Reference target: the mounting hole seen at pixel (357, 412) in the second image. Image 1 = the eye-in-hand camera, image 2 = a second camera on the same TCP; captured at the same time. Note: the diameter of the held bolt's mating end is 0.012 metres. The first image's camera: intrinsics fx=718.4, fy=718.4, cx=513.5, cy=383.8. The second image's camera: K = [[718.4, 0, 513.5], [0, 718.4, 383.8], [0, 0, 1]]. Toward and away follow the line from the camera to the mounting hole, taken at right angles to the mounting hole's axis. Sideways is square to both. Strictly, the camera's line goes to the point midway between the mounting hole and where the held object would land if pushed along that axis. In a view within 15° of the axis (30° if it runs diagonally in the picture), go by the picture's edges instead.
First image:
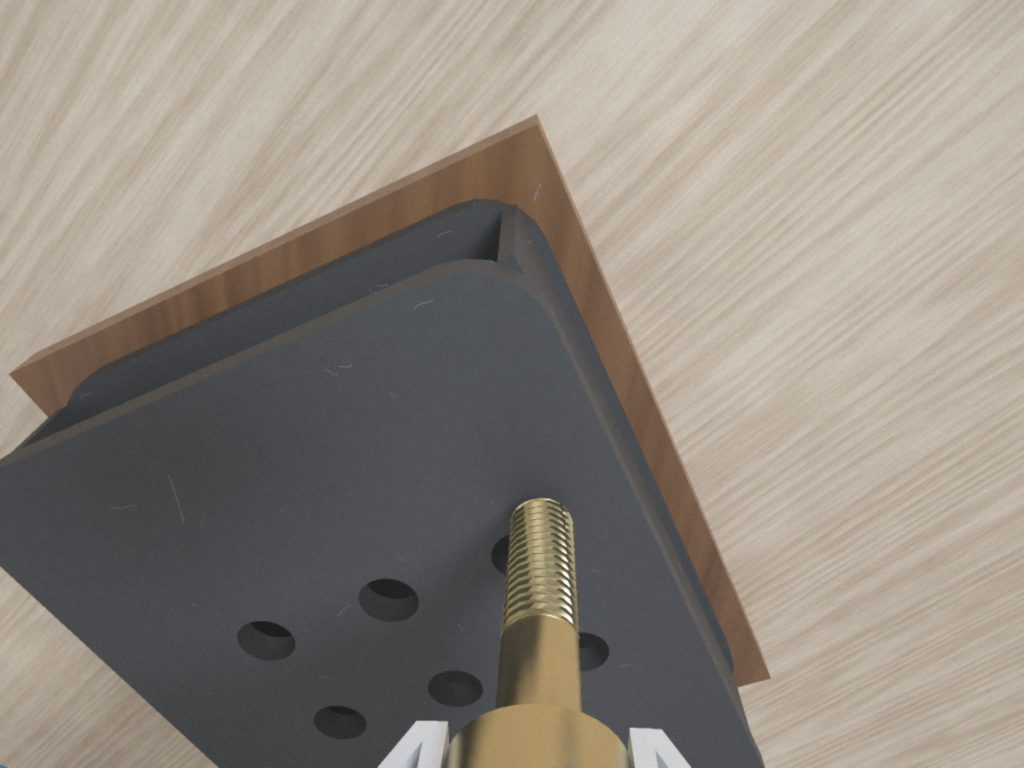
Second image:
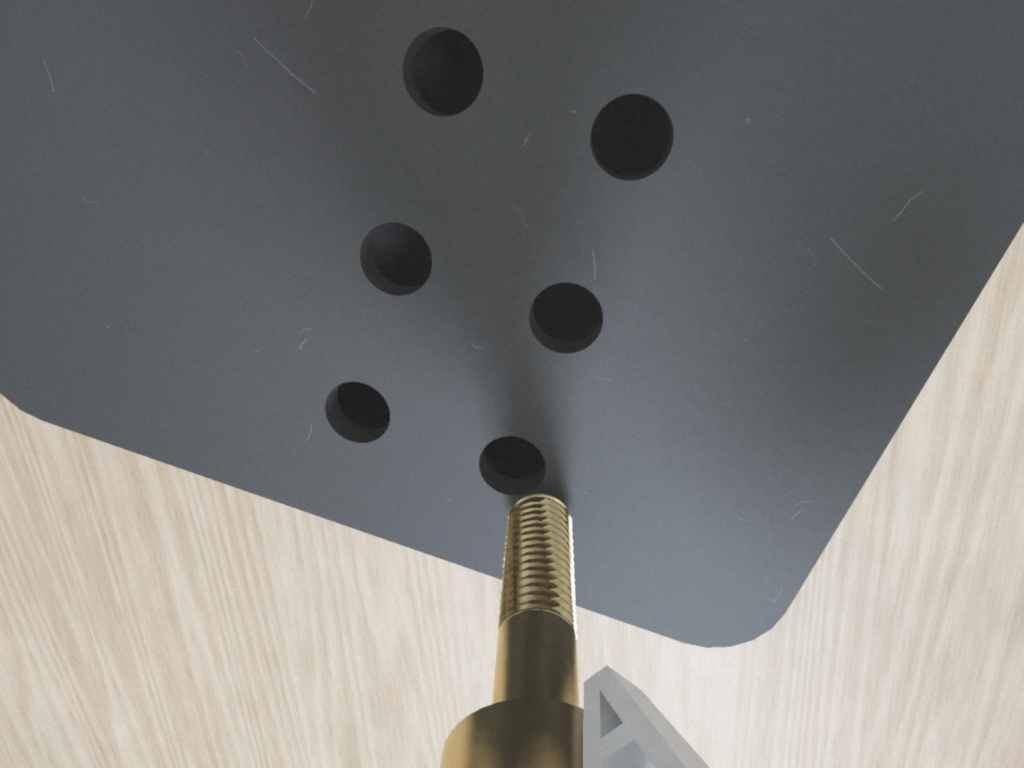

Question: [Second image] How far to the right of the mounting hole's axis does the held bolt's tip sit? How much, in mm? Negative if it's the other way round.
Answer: 38.9

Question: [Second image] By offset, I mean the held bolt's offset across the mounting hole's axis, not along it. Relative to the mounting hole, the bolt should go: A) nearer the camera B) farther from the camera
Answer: A

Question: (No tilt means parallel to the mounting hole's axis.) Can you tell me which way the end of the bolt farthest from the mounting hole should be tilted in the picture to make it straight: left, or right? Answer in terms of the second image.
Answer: Left

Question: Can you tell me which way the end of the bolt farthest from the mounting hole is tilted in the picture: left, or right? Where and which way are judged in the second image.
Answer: Right
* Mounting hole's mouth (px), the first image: (580, 652)
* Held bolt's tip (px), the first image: (541, 522)
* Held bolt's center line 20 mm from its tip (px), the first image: (540, 595)
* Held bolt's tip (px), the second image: (539, 518)
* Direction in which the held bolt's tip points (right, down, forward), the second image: [0.04, -0.42, 0.91]
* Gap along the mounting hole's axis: 2.0 mm
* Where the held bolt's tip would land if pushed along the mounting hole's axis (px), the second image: (540, 512)
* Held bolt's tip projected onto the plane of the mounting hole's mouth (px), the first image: (541, 515)

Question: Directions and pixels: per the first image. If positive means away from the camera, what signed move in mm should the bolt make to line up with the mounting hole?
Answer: +38.6 mm
